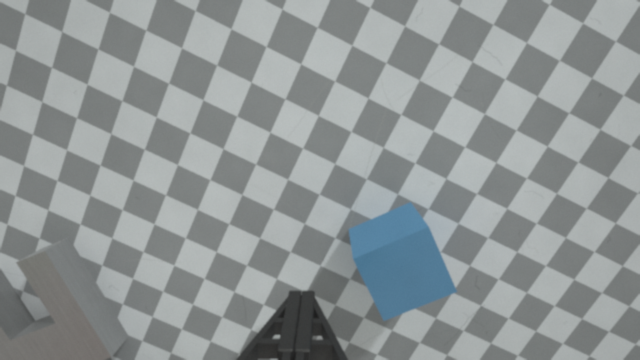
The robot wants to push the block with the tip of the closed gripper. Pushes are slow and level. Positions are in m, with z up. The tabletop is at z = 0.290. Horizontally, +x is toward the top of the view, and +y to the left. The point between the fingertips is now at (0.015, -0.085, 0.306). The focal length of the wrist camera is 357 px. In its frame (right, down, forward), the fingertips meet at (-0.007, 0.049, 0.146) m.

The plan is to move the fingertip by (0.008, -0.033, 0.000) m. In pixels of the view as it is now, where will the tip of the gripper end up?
(383, 281)

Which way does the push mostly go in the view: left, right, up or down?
right

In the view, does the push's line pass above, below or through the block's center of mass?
Below it

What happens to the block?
It slides, and turns counterclockwise by about 30° (seen from above).
